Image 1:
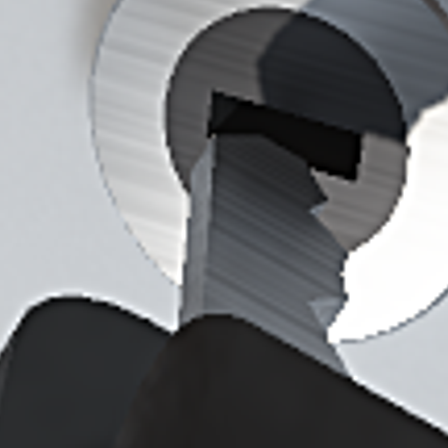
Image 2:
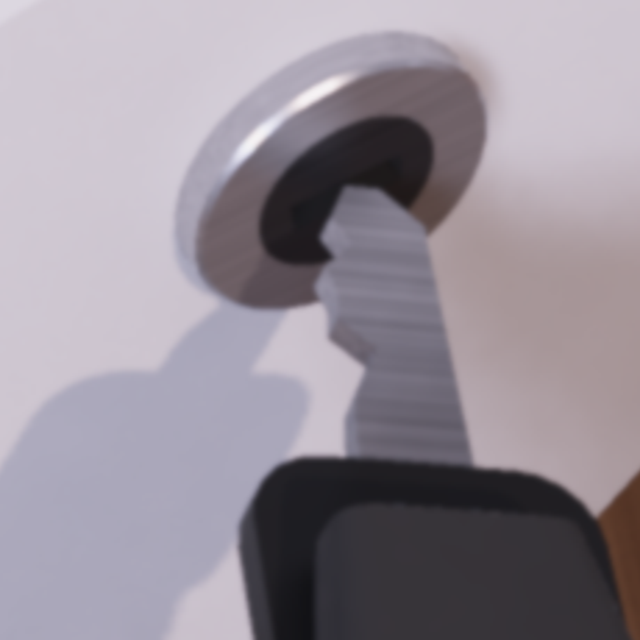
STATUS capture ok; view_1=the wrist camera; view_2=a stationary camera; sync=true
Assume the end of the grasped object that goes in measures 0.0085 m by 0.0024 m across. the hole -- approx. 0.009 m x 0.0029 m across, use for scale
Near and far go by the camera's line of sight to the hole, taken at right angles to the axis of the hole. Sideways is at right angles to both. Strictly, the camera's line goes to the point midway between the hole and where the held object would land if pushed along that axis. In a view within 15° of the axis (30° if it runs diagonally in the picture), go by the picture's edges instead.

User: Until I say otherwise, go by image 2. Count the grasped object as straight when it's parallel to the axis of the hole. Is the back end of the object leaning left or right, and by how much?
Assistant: Left, 20°

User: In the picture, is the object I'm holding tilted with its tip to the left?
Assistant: No

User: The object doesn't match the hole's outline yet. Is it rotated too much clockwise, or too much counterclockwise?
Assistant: It's rotated too much clockwise.

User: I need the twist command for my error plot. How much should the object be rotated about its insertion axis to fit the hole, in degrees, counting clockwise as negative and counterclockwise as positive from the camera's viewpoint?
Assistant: 24°

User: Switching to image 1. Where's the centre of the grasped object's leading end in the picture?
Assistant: (272, 166)

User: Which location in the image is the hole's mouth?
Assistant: (284, 135)

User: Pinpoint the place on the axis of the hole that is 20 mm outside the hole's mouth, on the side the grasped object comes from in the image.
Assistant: (132, 300)

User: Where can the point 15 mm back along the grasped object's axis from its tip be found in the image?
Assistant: (270, 314)

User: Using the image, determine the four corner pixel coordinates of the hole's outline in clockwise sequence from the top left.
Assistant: (212, 89), (364, 134), (357, 183), (206, 137)

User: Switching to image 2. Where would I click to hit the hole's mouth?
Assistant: (346, 191)

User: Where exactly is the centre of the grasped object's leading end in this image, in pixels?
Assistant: (356, 198)

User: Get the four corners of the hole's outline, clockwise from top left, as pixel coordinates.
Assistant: (290, 205), (400, 152), (402, 177), (293, 230)

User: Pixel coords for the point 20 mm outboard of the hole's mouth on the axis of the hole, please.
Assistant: (490, 385)

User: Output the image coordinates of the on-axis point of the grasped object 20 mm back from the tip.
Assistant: (401, 426)

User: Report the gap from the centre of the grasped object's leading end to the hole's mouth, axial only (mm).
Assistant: 1.7 mm

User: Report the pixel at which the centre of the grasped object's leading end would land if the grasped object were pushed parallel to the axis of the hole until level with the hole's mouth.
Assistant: (344, 182)

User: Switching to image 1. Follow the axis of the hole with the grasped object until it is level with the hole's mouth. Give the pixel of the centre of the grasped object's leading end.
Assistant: (283, 154)

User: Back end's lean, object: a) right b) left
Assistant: a

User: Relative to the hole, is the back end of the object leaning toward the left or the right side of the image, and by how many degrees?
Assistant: Toward the right side, 18 degrees

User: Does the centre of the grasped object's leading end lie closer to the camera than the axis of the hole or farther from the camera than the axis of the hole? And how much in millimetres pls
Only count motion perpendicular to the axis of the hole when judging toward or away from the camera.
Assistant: farther, 0.9 mm

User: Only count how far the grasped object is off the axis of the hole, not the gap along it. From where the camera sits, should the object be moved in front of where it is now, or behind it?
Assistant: in front
